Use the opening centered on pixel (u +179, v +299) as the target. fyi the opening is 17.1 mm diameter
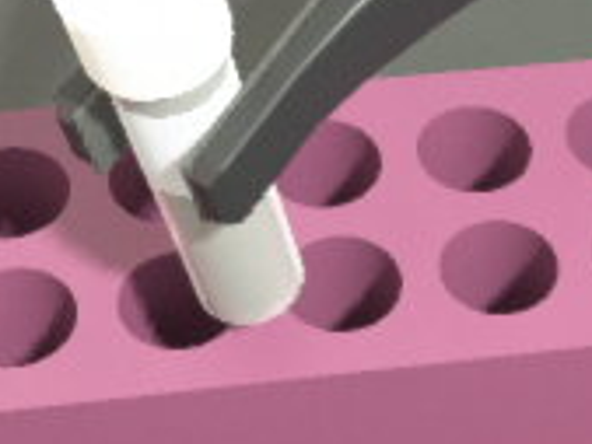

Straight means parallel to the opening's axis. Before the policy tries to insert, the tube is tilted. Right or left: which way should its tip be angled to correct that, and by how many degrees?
Left, 8.8 degrees
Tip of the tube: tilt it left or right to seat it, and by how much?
Left by 8.8°
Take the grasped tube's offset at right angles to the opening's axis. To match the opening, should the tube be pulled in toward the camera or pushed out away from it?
Pushed out
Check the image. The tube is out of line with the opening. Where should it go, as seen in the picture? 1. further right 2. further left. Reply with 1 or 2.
2
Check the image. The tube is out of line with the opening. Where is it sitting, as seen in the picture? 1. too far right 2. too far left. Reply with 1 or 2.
1
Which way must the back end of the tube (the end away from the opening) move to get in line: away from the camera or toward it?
Away from the camera
